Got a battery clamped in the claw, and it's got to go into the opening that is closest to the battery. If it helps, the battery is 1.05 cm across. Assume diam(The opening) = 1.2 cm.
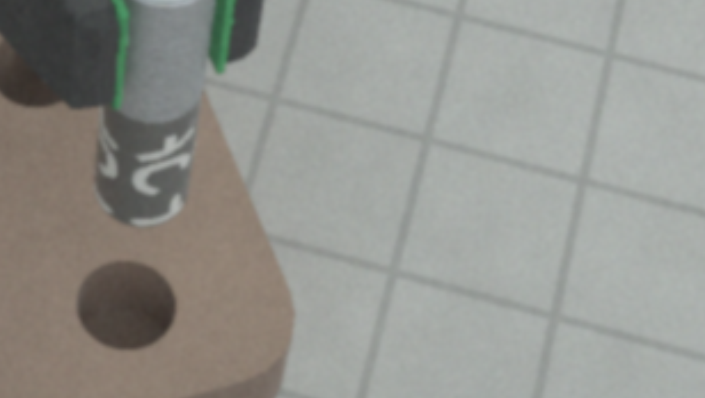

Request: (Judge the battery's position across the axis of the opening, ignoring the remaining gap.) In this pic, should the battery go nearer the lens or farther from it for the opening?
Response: Farther
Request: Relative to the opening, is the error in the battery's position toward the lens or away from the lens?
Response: Toward the lens
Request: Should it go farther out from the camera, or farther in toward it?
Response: Farther out from the camera, 0.6 mm.
